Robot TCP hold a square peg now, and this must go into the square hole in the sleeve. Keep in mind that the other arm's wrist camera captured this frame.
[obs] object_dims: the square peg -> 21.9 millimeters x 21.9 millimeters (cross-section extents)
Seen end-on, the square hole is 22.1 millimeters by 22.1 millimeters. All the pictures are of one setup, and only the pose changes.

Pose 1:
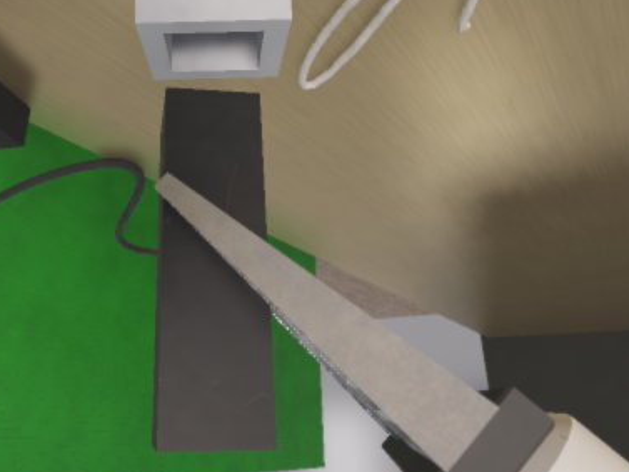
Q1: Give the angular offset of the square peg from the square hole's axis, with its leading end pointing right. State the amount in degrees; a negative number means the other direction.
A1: 0.4

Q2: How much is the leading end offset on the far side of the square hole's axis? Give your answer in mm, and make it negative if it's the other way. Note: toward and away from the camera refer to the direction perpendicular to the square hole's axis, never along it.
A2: 8.5

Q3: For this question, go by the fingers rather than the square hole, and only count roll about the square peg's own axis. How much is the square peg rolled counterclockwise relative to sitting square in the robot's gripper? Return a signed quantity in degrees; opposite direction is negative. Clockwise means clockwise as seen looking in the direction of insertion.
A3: -20.3

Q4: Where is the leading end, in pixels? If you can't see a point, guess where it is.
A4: [207, 112]

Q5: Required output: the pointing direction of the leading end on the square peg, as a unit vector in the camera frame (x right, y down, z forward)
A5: [-0.01, -0.92, 0.39]

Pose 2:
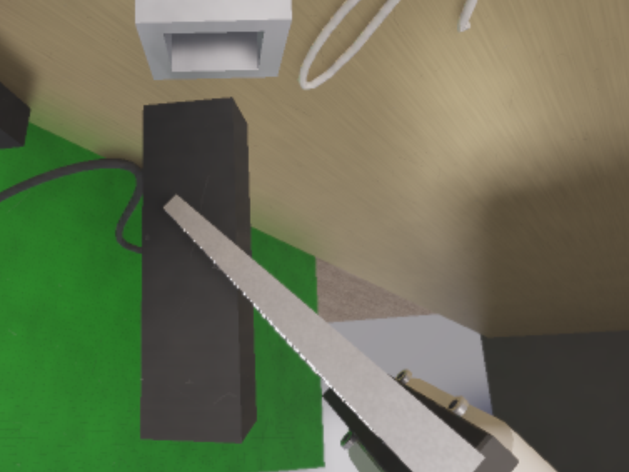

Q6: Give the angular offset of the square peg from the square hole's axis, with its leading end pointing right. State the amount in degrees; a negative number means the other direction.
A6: 0.0

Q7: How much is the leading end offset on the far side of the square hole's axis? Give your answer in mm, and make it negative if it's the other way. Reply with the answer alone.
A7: 12.5

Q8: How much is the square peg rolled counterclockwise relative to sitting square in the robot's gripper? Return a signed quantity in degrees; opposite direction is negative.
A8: 11.5

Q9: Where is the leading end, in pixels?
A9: [198, 114]

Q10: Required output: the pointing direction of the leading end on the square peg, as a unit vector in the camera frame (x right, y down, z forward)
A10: [-0.02, -0.98, 0.21]

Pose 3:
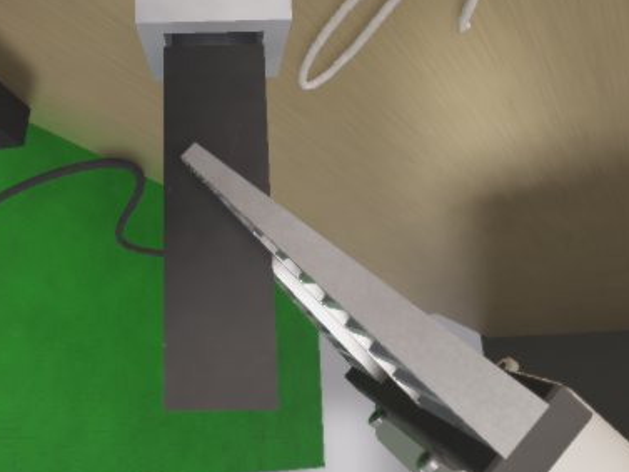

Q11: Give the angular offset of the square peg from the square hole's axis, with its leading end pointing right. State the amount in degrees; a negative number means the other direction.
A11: 0.0

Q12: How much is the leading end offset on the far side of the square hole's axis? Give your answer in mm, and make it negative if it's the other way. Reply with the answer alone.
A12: 0.0

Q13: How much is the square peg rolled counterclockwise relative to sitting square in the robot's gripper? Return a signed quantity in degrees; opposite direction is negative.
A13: 0.0

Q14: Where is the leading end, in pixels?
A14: [214, 64]

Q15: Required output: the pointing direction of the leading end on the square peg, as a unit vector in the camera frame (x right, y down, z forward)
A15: [-0.02, -0.98, 0.21]

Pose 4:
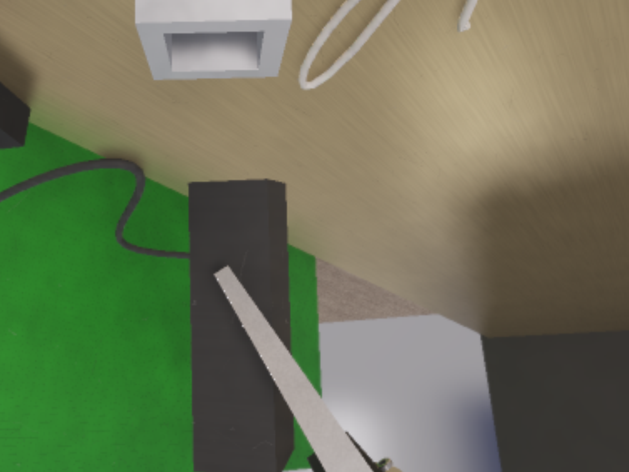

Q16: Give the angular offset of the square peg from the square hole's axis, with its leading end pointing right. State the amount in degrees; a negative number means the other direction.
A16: 0.0

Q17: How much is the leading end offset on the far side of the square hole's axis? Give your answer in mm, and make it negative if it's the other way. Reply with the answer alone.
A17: 30.3

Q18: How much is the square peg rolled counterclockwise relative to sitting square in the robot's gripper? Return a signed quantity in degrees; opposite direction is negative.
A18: 19.0

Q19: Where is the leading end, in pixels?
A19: [239, 182]

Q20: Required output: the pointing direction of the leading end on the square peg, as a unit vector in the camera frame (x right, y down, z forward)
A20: [-0.02, -1.00, 0.09]

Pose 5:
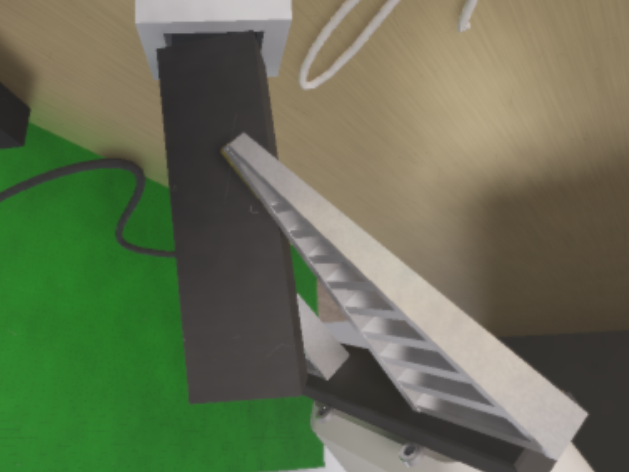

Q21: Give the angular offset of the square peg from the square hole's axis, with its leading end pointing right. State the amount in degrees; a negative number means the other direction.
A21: -5.1

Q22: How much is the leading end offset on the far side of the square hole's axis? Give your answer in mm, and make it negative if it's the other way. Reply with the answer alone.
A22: 0.0

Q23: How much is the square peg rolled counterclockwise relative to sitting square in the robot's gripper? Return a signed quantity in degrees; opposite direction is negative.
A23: 30.8

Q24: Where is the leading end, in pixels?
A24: [214, 58]

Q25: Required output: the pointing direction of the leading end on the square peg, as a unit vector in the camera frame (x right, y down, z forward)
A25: [-0.11, -0.97, 0.21]

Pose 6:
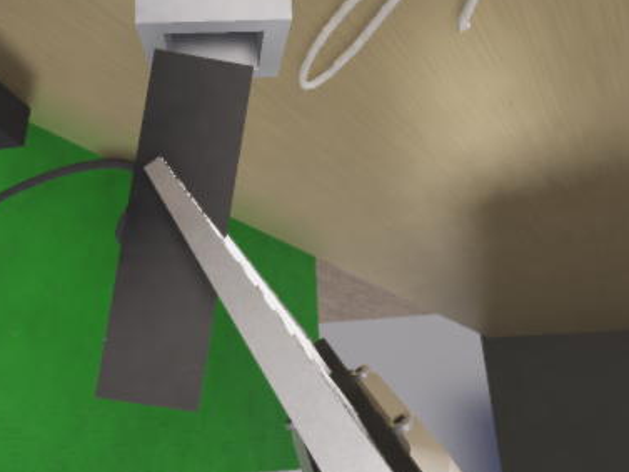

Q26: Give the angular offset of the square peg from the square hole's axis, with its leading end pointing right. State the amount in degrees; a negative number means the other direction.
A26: 10.3

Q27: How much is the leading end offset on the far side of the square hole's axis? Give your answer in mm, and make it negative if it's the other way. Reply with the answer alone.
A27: -0.1

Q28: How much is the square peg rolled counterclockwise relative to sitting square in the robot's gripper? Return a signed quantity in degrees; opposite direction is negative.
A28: -5.4

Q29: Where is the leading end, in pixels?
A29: [202, 68]

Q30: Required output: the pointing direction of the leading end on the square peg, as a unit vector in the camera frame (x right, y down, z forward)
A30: [0.16, -0.99, 0.06]

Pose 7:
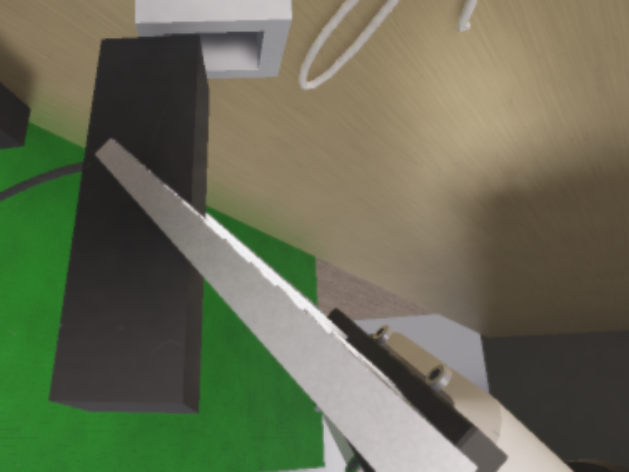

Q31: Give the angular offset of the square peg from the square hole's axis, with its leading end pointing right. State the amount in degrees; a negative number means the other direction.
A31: 3.0

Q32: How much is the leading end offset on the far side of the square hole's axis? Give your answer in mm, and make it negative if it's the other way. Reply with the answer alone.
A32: 0.8

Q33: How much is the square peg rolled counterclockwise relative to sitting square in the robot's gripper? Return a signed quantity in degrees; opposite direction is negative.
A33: 5.6

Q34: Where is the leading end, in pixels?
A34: [158, 67]

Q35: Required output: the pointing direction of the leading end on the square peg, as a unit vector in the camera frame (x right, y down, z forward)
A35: [0.03, -0.89, 0.46]

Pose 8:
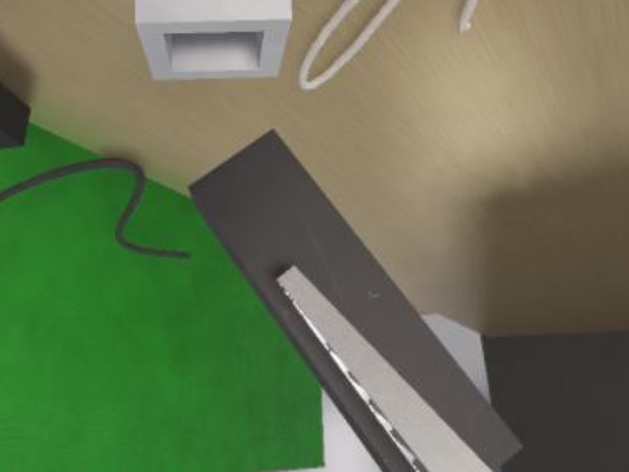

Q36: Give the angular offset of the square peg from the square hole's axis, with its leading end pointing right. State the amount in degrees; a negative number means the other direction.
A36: -34.1

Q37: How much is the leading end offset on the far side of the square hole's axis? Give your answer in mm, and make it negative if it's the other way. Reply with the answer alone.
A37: 0.3

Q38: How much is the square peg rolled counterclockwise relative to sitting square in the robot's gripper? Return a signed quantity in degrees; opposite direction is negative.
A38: -1.2

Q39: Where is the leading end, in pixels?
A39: [231, 171]

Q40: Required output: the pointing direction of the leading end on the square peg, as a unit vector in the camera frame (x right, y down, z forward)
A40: [-0.57, -0.78, 0.25]
